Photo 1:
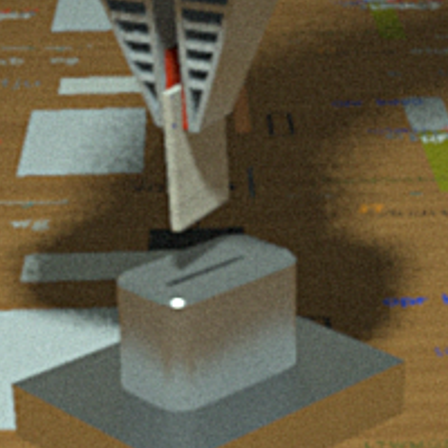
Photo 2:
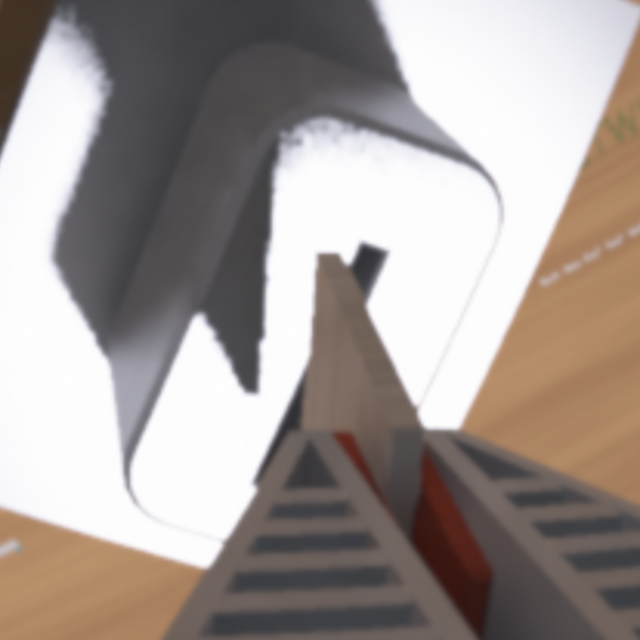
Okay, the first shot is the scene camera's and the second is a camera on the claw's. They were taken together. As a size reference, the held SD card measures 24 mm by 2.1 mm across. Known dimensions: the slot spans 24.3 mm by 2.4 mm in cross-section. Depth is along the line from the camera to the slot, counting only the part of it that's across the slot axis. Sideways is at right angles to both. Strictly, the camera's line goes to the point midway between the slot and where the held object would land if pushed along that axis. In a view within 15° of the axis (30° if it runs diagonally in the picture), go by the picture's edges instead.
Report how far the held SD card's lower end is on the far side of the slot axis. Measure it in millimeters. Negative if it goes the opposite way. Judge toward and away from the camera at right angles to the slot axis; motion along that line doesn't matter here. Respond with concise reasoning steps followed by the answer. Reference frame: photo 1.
Photo 1: leading end at (201, 214), slot at (205, 269)
Photo 2: leading end at (316, 392), slot at (319, 371)
Let g be the gap along the axis, d the offset away from photo 1's camera, and s the offset to the right in photo 1
s ≈ -0.7 mm
In photo 1 it looks 12.7 mm out along the axis: 0.92 g + 0.39 d = 12.7
In photo 2 it looks 1.4 mm out along the axis: 0.45 g - 0.89 d - 0.04 s = 1.4
Solving: g = 11.9 mm, d = 4.5 mm
=> 4.5

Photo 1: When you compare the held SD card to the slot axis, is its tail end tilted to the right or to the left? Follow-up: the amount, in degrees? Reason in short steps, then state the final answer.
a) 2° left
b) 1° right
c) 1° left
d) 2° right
Leading end at (201, 214)
10 mm back along its center line: (198, 173)
If it were straight, that would be at (200, 173)
The difference has a component of 1.5 px to the left
At about 4.32 px/mm, that's 1.5 / 4.32 = 0.3 mm
Its tail end leans asin(0.3 / 10) = 2° that way, so its leading end points to the right
=> a

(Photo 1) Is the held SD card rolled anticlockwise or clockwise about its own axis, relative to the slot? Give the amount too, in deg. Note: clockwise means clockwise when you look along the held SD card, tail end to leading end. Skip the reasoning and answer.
19° anticlockwise

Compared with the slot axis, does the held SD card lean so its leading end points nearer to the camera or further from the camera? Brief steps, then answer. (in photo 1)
If it were straight, the held SD card would be seen about 69° from end-on
It's seen about 71° from end-on
Its tail end leans 71 - 69 = 2° further from the camera, so its leading end points nearer to the camera
=> nearer
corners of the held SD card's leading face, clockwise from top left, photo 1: (172, 230), (221, 198), (229, 199), (180, 231)
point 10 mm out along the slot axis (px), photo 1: (204, 229)
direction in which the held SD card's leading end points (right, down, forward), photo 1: [0.05, 0.89, 0.45]
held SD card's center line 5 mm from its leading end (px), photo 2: (325, 419)
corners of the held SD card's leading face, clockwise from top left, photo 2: (313, 249), (340, 249), (317, 523), (292, 524)
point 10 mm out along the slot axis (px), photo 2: (342, 420)
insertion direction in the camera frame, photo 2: [0.01, -0.25, 0.97]
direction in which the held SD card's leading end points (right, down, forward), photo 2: [0.06, -0.23, 0.97]
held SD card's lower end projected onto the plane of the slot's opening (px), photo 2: (291, 335)
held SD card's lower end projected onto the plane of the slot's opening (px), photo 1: (202, 262)
